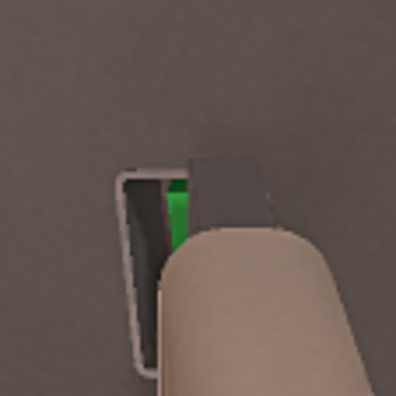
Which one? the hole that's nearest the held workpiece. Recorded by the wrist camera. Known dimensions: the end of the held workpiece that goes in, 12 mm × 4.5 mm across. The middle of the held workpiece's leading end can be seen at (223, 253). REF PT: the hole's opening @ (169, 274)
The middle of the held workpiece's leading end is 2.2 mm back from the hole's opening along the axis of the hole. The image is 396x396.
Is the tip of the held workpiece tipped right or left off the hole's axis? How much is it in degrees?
left, 11°

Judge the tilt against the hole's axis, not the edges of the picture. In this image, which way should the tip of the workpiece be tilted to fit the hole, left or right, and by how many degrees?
Right, 11 degrees

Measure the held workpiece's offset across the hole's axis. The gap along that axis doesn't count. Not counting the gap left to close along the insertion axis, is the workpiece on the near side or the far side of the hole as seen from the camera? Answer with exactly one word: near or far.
near

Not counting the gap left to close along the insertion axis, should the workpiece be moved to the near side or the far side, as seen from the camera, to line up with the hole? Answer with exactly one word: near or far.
far

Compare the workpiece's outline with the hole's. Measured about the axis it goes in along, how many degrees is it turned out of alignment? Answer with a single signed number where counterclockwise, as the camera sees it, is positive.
-6 degrees

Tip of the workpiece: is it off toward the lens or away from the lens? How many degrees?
Away from the lens, 4°

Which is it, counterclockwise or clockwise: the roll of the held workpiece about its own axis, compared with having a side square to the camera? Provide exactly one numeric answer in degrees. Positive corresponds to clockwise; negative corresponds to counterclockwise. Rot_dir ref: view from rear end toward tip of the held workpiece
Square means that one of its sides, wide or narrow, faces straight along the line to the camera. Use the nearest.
11

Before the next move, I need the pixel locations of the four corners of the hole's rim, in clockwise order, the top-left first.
(122, 178), (196, 177), (217, 370), (143, 369)

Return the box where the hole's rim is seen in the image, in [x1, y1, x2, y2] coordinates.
[122, 177, 217, 370]

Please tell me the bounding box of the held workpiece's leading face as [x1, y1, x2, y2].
[186, 155, 259, 351]

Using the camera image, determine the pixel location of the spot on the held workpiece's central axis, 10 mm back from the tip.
(240, 343)

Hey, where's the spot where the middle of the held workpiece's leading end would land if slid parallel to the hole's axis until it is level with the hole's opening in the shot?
(226, 236)

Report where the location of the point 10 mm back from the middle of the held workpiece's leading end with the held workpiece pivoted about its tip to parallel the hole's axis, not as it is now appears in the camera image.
(203, 346)

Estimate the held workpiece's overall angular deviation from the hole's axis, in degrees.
12°
